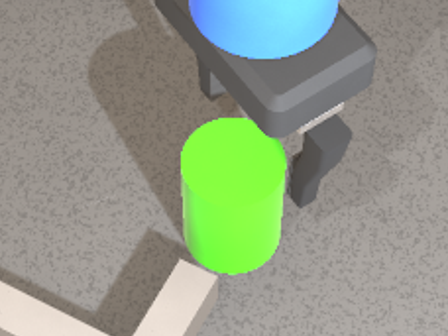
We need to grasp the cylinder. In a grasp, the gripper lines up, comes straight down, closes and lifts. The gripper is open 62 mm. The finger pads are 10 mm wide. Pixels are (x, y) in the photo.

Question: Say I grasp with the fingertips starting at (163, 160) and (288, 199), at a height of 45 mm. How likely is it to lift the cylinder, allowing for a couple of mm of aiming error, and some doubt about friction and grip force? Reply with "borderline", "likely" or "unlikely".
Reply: likely
